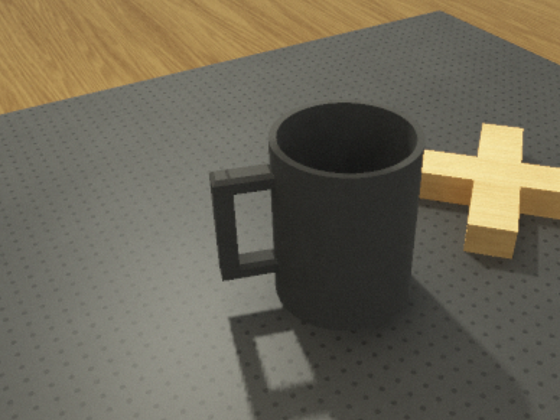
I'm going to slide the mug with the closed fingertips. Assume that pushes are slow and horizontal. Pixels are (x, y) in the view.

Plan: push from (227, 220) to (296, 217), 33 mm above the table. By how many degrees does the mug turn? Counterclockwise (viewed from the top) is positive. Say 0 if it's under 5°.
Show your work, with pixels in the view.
In the view, it goes mostly right.
The center of mass is at (331, 225). Projected to the push's height, it's at (331, 234).
The push's line passes above the center of mass.
Pushing right, above the center of mass, turns it clockwise.
Answer: -12
